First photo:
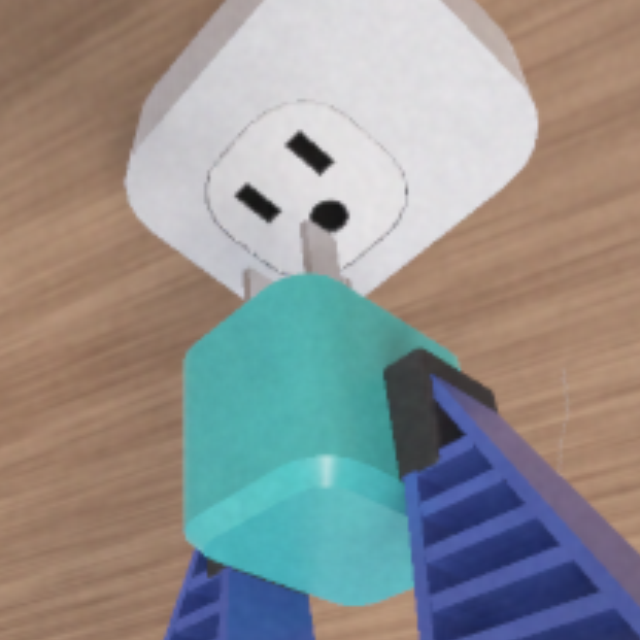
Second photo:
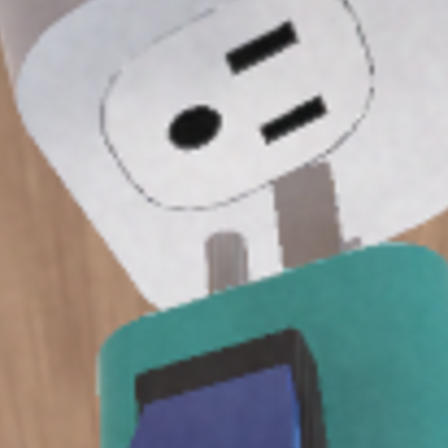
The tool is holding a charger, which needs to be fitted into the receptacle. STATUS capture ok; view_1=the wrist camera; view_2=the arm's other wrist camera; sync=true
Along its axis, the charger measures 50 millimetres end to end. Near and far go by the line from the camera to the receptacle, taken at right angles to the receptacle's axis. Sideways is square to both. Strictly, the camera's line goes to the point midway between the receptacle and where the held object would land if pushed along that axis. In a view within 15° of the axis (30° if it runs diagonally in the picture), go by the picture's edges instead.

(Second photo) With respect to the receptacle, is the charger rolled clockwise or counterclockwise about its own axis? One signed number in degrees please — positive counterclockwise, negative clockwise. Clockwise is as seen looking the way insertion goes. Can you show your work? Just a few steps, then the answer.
Across its tip, its midline runs from (205, 247) to (344, 201)
Matched to the receptacle, that would run from (205, 247) to (344, 201)
So it's rolled about 0°
Final answer: 0
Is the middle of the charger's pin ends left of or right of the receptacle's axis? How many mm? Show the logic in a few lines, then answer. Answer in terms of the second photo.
Tip at (273, 224), receptacle at (238, 105)
Gap along the axis ≈ 19.4 mm
Pushed straight in, it lands at (229, 110)
Its miss has a component of 10.7 px left
Scale that way ≈ 8.49 px/mm
Offset = 10.7 / 8.49 = 1.3 mm
Final answer: Left, 1.3 mm
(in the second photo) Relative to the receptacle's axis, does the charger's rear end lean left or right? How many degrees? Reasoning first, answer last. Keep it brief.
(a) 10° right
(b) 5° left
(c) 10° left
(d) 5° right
Tip at (273, 224)
10 mm back along its center line: (282, 292)
If it were straight, that would be at (299, 290)
The difference has a component of 16.8 px left
At about 9.44 px/mm, that's 16.8 / 9.44 = 1.8 mm
Its rear end leans asin(1.8 / 10) = 10° that way, so its tip points right
Final answer: c
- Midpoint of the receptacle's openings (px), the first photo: (305, 197)
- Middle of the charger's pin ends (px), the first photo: (311, 268)
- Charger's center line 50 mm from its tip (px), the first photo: (341, 552)
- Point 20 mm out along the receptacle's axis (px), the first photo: (305, 265)
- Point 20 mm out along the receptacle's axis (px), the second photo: (285, 224)
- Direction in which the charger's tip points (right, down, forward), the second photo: [0.00, -0.84, 0.54]
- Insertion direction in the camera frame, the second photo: [-0.19, -0.82, 0.54]
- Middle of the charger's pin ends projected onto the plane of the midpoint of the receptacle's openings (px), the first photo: (310, 201)
